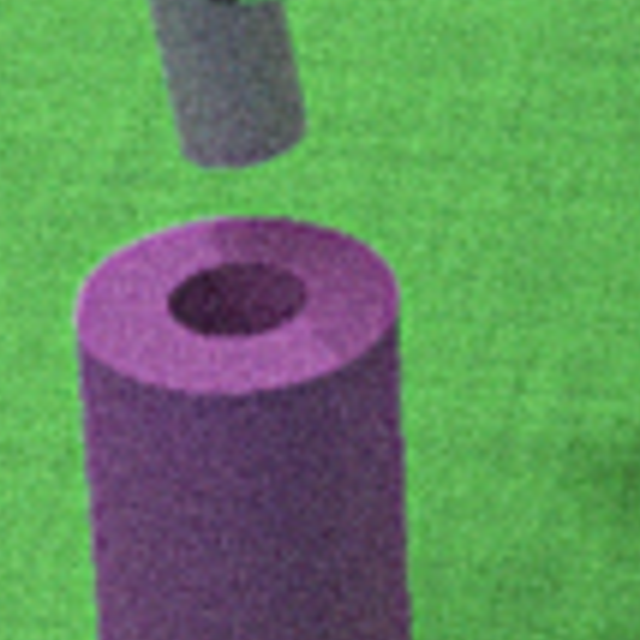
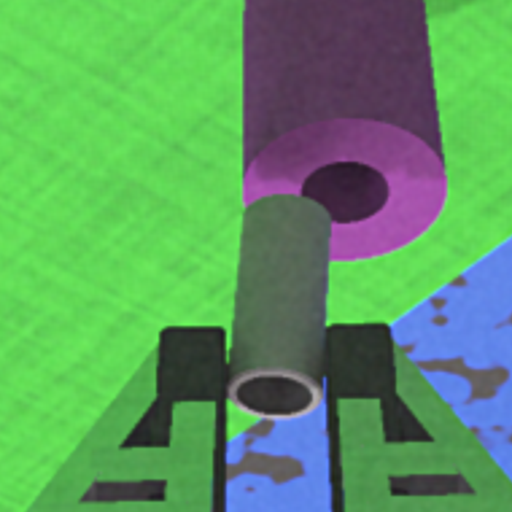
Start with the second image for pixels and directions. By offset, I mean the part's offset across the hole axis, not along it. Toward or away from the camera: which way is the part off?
Toward the camera
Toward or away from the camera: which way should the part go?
Away from the camera
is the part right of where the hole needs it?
no
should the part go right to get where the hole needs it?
yes
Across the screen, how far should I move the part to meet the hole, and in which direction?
5.3 mm to the right
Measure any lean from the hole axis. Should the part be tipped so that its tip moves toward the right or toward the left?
Its tip should move toward the left.
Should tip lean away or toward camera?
away
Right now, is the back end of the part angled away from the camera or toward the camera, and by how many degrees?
Away from the camera, 6 degrees
